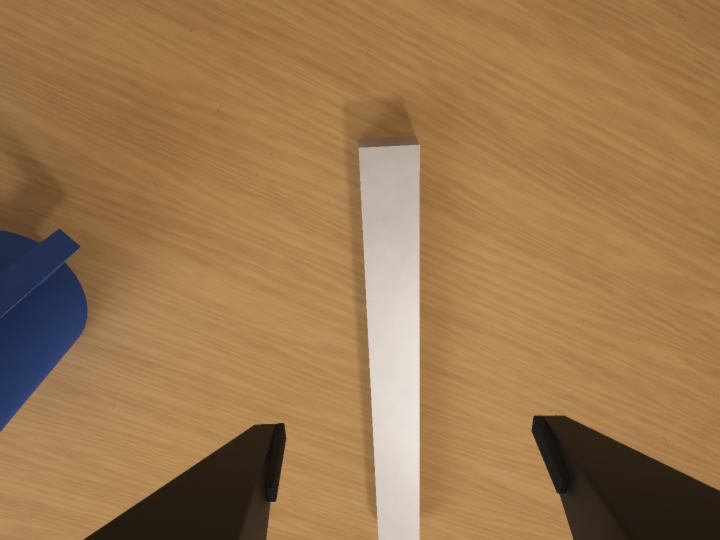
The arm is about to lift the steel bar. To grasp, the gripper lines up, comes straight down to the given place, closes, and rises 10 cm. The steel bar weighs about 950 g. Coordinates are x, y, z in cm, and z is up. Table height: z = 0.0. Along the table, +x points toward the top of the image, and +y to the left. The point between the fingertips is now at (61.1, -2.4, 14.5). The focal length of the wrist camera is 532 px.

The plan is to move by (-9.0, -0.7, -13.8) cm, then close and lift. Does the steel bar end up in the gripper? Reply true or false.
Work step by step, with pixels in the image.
Open fingertips: (337, 377) and (448, 373)
Their height above the table: 0.8 cm
Way in: clear.
The fingers overlap it by 1.0 cm from their tips.
Width at the pads: 2.6 cm
Once gripped, the pads press on it head-on.
Weight: about 950 g
Center of mass: (394, 374), 0.1 cm horizontally from the middle of where it's gripped
The pads can hold that.
Answer: true
